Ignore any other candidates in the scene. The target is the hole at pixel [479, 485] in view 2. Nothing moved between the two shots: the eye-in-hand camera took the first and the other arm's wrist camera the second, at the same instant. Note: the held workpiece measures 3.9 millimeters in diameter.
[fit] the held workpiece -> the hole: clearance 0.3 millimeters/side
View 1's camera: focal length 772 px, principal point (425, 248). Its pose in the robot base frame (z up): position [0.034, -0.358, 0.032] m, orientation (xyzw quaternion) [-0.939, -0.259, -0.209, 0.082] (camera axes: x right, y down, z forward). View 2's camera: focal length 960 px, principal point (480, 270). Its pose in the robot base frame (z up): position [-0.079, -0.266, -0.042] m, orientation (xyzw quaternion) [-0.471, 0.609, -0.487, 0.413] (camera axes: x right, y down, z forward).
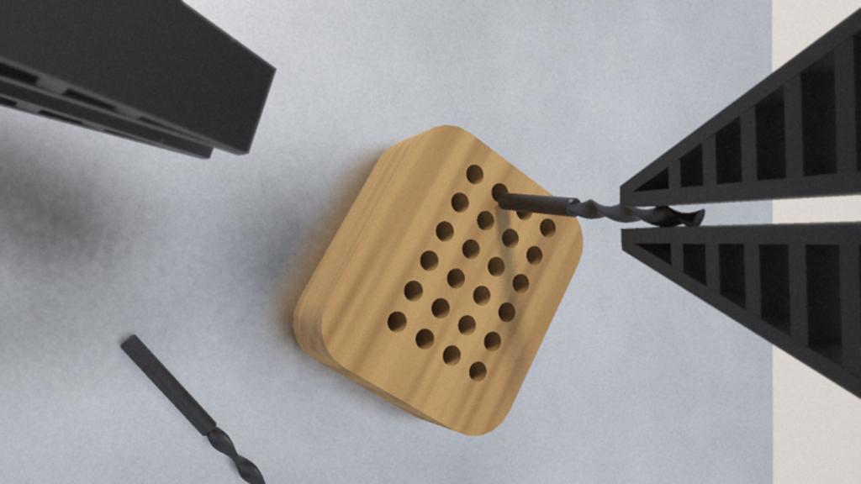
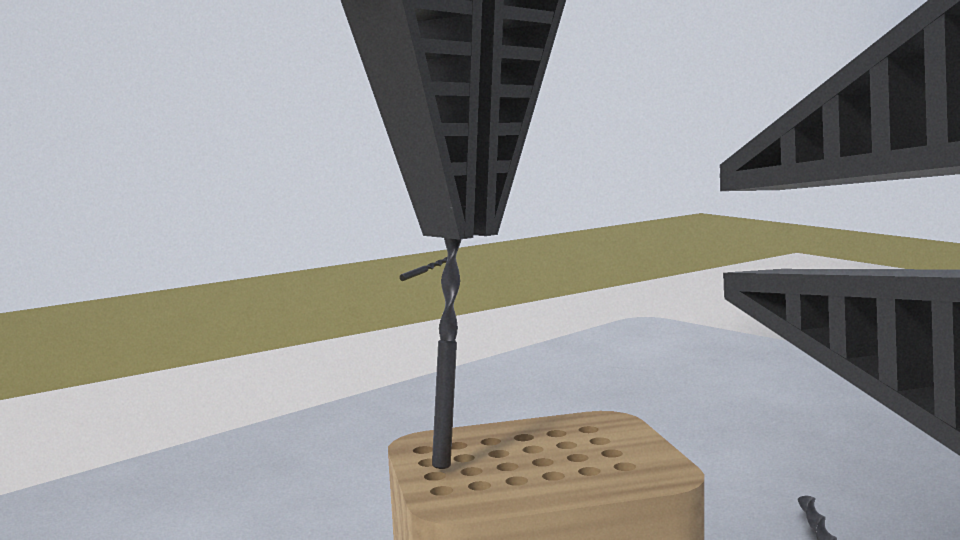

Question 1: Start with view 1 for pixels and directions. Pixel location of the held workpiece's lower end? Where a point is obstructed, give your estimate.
(504, 201)
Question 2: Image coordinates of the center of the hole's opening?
(460, 202)
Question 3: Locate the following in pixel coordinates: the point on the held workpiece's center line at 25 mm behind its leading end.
(572, 207)
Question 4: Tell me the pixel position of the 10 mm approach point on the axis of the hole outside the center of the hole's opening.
(482, 197)
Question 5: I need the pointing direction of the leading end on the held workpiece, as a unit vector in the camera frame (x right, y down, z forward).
[-0.45, -0.10, 0.89]
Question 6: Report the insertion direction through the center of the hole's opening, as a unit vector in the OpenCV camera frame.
[-0.44, 0.05, 0.90]
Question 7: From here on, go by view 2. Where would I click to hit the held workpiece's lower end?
(441, 466)
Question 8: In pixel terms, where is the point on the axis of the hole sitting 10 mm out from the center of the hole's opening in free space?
(477, 437)
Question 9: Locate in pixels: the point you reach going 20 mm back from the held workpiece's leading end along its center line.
(446, 369)
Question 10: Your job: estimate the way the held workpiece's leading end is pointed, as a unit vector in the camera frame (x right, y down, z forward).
[-0.05, 1.00, 0.07]
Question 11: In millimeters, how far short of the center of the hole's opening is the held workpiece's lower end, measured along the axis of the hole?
1.3 mm
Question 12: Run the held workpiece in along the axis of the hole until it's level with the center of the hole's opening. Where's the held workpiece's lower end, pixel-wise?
(441, 472)
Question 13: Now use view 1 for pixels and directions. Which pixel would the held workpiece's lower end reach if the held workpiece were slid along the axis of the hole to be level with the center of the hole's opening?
(501, 201)
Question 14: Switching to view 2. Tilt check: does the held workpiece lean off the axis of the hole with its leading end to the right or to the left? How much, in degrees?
Left, 6 degrees
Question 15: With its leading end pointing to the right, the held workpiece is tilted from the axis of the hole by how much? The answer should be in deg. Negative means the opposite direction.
-6
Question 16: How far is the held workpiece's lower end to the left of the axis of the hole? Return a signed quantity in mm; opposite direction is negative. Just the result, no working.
+7.4
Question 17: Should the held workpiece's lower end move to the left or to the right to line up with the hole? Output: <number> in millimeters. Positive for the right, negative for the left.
+7.4
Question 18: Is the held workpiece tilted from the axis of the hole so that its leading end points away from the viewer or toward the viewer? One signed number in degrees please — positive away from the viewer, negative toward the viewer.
-6
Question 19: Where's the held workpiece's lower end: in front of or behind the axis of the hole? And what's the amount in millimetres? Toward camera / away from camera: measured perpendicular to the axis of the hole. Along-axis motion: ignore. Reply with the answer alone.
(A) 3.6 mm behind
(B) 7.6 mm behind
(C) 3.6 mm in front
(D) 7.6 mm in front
B
